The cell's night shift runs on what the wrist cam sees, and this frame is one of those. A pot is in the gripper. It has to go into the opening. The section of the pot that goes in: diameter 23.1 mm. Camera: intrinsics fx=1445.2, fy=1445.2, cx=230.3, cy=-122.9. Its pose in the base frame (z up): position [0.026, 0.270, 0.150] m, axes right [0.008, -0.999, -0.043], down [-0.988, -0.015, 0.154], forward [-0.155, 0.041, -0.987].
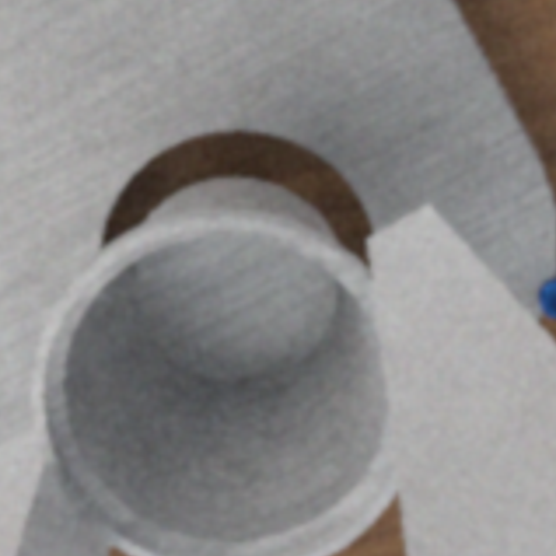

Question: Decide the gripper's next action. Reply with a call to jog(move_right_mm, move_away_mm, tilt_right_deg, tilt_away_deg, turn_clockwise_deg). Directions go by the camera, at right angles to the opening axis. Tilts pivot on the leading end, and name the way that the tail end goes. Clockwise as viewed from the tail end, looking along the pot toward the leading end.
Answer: jog(0.0, -1.4, 0, 0, 0)
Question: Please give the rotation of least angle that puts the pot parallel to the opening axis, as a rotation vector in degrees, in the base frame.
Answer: [0, 0, 0]
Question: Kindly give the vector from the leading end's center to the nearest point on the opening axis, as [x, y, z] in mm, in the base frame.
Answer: [1.4, -0.1, 0.0]
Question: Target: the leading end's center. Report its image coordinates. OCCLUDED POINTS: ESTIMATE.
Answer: (236, 282)
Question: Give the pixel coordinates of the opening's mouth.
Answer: (238, 264)
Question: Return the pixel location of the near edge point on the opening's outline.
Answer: (250, 130)
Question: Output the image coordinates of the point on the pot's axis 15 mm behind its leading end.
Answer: (230, 350)
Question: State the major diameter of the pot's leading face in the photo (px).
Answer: 220 px
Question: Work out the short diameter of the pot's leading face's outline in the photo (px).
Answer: 206 px
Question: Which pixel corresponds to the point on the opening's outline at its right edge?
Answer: (377, 277)
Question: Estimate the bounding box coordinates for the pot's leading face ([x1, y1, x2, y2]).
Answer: [127, 178, 346, 385]
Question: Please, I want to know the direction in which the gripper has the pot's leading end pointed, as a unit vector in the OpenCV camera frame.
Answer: [0.04, -0.15, 0.99]
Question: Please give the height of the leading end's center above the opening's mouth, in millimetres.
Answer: 1.6 mm
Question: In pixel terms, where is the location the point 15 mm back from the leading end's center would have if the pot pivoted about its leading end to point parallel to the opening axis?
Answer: (230, 351)
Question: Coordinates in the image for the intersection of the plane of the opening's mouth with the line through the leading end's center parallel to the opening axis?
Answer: (236, 276)
